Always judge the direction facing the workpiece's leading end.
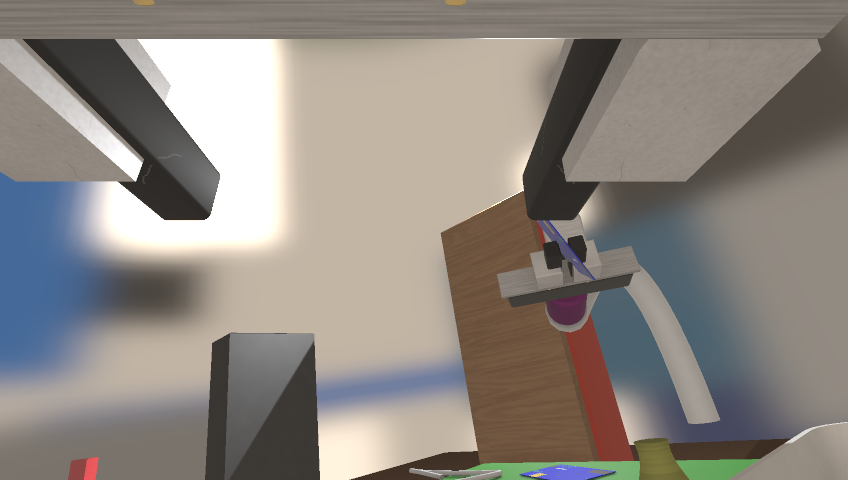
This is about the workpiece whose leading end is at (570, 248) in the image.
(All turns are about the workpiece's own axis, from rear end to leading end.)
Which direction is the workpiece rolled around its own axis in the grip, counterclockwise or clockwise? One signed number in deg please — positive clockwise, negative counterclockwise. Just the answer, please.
-23.8
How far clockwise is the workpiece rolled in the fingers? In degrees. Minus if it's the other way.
-23.8
